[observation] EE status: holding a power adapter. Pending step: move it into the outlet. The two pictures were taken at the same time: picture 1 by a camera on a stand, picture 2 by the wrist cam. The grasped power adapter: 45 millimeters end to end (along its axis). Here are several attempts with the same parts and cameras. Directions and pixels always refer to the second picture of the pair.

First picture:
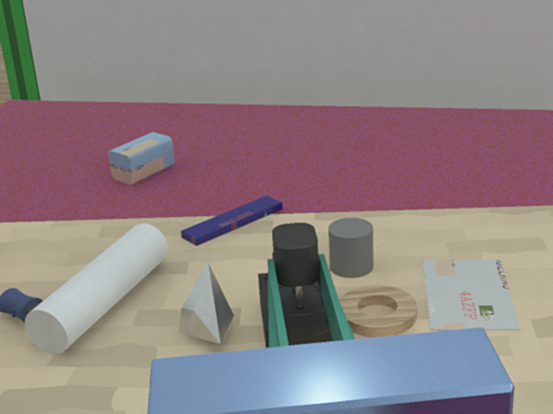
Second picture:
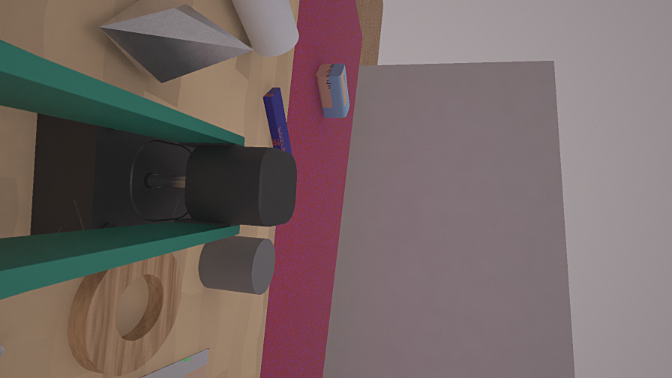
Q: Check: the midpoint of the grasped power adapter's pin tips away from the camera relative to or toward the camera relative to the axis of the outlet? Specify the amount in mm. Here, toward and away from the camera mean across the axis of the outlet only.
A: Away, 0.3 mm

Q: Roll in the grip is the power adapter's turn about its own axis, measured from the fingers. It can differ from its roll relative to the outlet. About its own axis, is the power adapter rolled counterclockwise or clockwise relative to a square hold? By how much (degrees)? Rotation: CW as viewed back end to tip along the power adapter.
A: 0°

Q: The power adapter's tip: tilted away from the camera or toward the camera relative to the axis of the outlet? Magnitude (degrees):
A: 0°

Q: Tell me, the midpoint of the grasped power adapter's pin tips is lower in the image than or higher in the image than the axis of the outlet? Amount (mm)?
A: 0.0 mm
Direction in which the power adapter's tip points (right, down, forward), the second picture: [-0.97, -0.05, 0.23]

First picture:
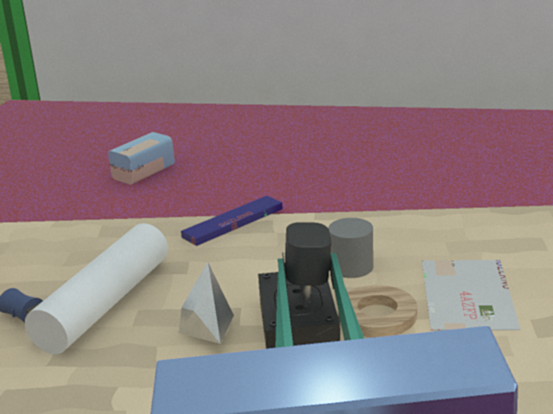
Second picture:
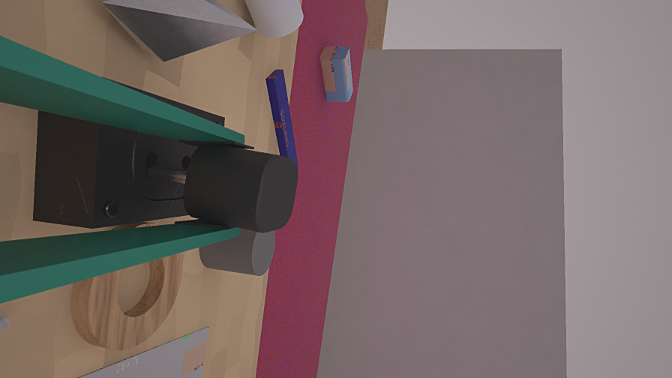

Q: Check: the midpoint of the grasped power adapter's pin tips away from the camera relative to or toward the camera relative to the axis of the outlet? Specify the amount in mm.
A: 0.0 mm

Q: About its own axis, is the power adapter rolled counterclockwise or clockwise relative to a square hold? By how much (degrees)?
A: 0°

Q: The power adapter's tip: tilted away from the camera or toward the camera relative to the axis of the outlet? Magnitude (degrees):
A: 0°

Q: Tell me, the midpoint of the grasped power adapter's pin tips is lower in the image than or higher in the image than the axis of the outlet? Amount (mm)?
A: Lower, 4.2 mm
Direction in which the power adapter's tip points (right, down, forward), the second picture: [-0.96, -0.18, 0.22]

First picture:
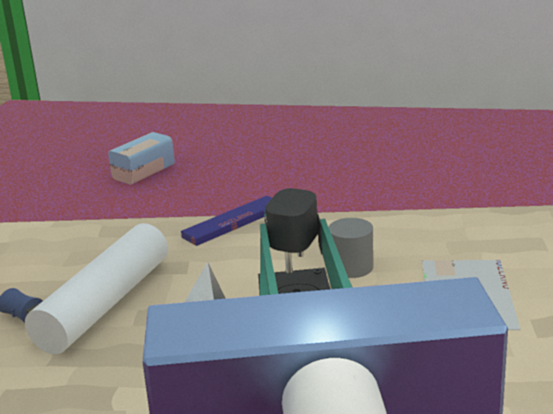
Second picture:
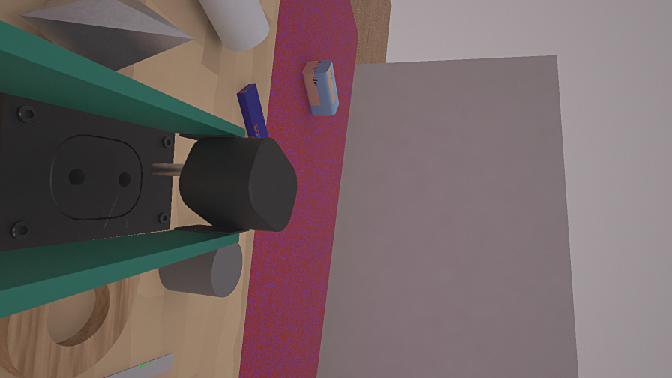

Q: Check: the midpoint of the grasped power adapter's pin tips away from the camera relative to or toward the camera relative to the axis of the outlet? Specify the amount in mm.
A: Away, 13.8 mm

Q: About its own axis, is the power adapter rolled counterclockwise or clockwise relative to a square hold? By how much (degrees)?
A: Clockwise, 28°

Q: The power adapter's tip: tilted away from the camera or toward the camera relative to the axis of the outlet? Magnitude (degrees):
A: Away, 3°

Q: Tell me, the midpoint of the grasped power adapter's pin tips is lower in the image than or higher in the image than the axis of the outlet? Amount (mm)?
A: Lower, 0.5 mm
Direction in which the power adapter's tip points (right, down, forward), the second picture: [-0.95, -0.03, 0.31]

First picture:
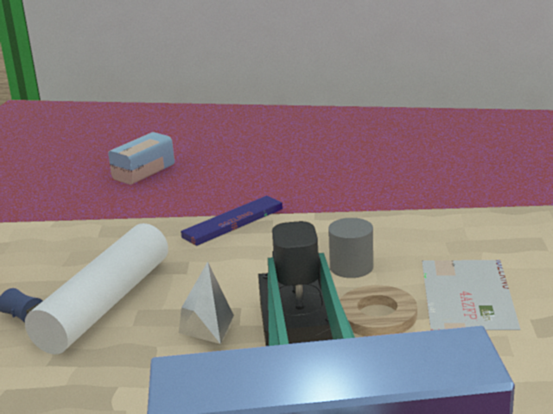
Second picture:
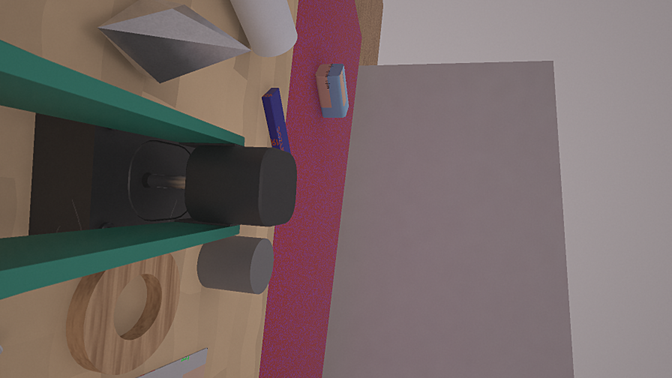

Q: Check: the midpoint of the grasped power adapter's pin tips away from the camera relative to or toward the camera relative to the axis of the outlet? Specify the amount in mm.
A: 0.0 mm

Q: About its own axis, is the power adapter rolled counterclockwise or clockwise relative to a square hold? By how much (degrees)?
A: 0°

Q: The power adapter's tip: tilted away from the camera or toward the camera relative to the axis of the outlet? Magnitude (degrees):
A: 0°

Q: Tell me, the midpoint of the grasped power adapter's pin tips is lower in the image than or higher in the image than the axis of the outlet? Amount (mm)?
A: 0.0 mm
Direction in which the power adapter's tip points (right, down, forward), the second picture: [-0.97, -0.05, 0.23]

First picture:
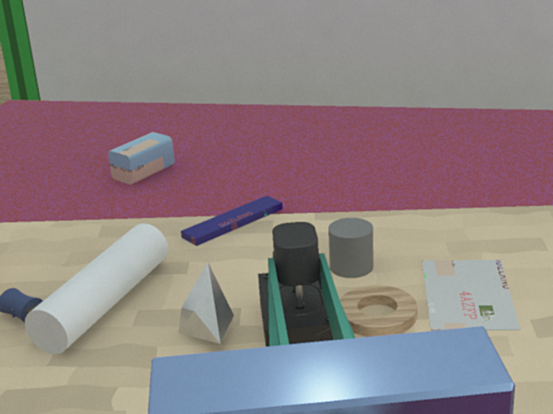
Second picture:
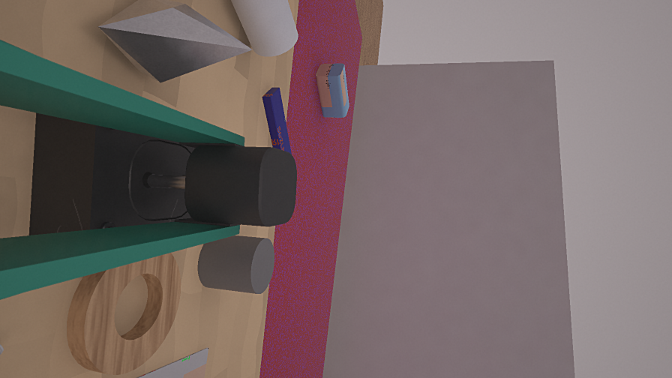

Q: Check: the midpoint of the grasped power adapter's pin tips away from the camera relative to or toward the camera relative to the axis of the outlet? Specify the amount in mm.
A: Away, 0.2 mm

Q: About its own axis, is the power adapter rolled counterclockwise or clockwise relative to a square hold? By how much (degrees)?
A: 0°

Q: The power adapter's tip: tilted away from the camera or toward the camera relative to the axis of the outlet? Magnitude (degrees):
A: 0°

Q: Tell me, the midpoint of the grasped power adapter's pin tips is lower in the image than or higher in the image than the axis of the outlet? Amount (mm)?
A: Lower, 0.2 mm
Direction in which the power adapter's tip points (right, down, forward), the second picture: [-0.97, -0.05, 0.23]

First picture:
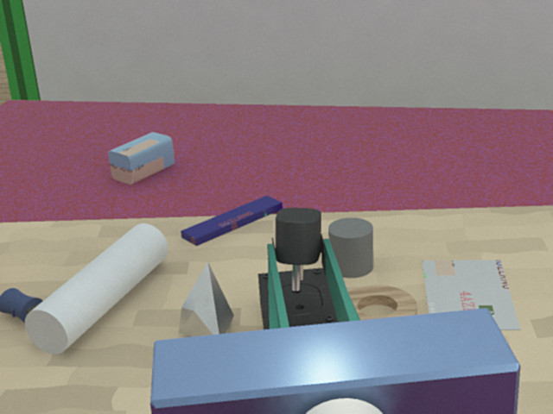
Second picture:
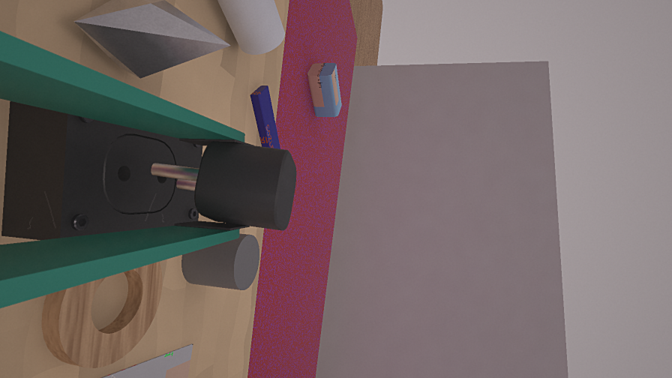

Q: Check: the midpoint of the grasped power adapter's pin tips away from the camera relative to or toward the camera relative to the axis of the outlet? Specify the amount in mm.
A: Toward, 2.3 mm

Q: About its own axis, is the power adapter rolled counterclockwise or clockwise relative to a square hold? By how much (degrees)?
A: Clockwise, 13°

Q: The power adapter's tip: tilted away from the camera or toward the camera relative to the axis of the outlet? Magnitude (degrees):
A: Toward, 11°
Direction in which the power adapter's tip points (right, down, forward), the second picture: [-0.99, -0.13, 0.04]
